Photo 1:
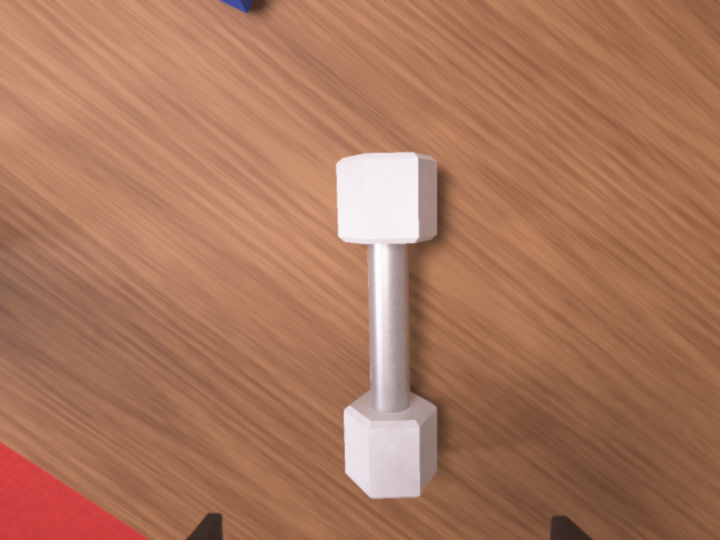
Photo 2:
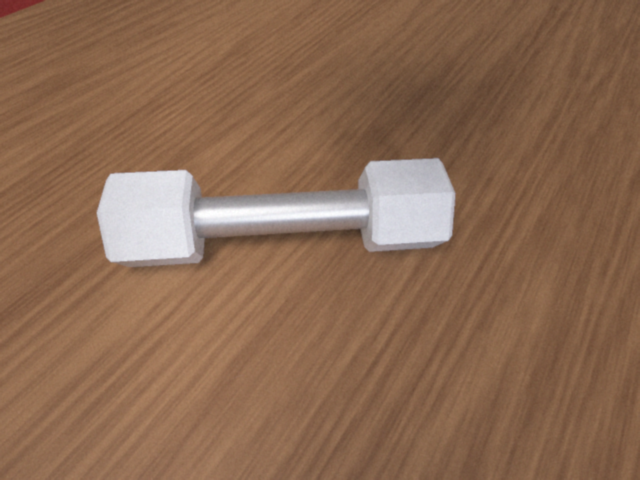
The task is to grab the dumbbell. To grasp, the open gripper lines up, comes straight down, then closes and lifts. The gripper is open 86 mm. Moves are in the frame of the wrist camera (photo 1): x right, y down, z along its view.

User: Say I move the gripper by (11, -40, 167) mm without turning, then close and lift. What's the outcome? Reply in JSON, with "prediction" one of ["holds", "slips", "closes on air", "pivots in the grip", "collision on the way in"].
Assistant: {"prediction": "holds"}

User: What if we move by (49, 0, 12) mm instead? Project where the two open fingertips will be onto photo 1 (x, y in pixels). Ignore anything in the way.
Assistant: (406, 506) and (701, 509)

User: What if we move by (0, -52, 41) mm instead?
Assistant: (257, 314) and (501, 318)
